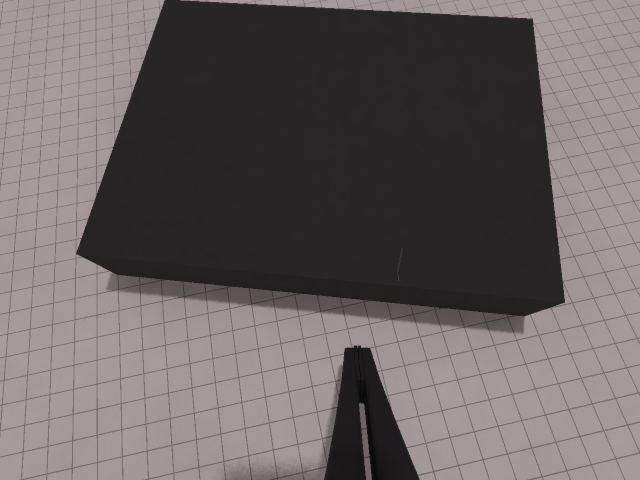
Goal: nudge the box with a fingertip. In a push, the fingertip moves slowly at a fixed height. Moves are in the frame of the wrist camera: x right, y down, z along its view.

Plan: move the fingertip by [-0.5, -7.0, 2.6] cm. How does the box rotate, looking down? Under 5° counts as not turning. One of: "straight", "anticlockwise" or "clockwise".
straight
